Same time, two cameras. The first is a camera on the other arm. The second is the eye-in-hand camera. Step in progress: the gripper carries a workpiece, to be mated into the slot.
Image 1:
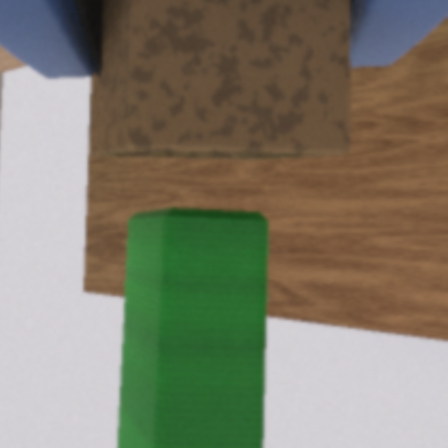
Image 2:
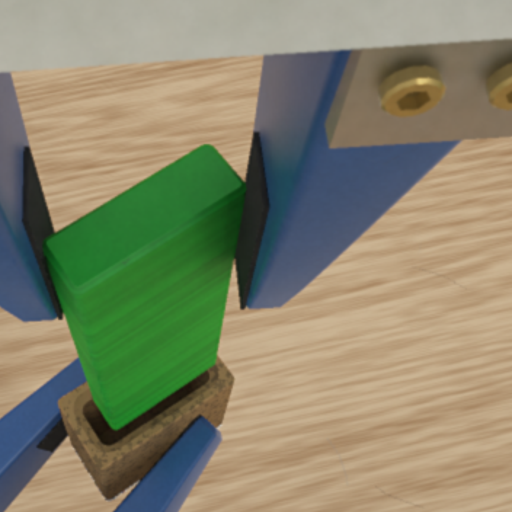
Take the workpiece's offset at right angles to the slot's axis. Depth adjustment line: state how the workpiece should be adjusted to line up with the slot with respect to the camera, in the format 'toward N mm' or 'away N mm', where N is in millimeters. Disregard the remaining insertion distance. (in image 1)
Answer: toward 1.8 mm
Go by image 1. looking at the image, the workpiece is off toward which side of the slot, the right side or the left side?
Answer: the left side
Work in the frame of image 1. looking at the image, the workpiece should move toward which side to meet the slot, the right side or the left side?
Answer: the right side
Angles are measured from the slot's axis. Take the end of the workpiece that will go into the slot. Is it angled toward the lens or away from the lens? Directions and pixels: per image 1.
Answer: Away from the lens
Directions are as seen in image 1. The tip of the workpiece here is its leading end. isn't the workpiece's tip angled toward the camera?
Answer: no
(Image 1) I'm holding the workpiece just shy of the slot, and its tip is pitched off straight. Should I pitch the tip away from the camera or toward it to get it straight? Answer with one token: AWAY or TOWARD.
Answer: TOWARD
